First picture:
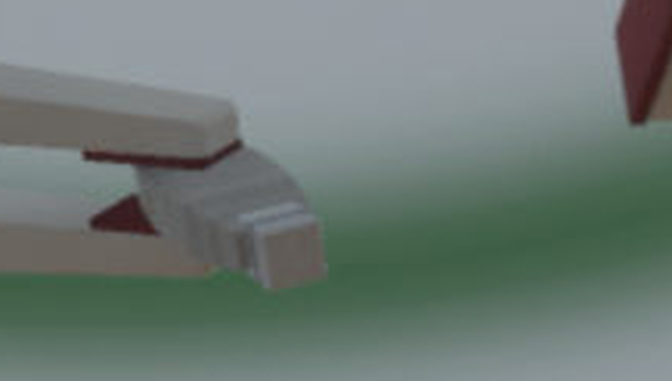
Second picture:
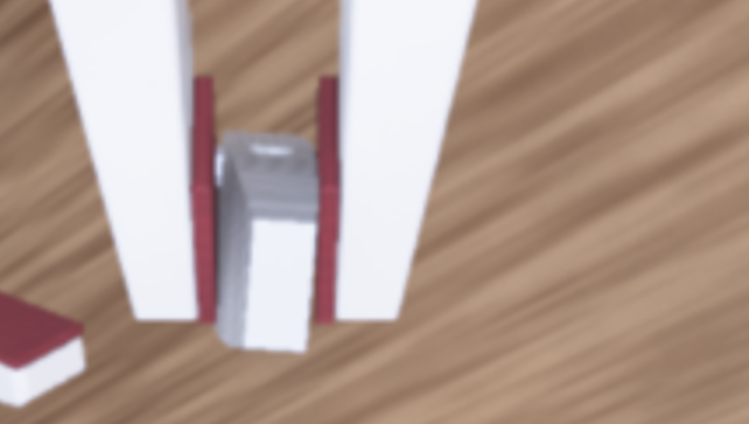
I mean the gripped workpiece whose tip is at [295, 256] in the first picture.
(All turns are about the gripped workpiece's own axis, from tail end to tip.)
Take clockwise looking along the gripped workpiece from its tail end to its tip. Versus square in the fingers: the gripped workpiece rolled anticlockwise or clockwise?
clockwise
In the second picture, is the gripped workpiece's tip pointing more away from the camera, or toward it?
away
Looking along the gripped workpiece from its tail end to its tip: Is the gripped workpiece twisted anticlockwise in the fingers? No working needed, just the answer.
no
